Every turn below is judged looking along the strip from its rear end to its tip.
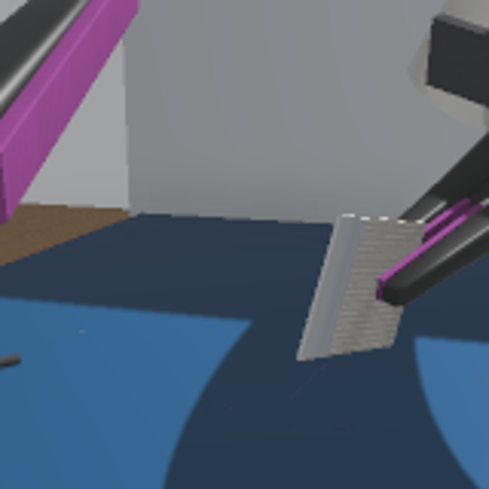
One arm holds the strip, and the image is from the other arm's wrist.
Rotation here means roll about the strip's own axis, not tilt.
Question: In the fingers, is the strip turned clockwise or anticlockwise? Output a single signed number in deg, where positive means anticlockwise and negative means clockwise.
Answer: -5
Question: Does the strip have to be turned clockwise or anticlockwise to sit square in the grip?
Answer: anticlockwise
